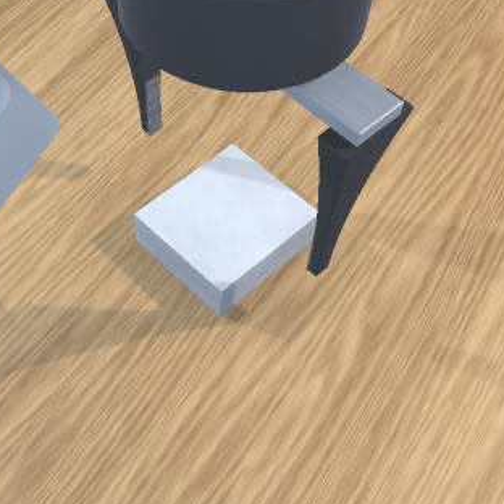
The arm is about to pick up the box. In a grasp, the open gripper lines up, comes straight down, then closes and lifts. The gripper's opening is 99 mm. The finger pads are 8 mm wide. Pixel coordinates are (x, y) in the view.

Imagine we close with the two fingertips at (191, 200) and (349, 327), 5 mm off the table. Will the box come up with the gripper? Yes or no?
No
